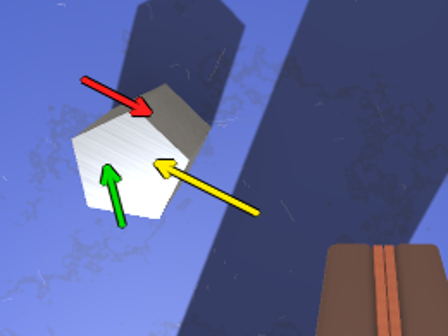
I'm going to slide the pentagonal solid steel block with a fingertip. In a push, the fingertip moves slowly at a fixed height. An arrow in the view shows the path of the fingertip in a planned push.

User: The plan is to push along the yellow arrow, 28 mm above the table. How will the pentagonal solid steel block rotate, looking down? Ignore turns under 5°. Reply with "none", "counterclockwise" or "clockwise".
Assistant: none
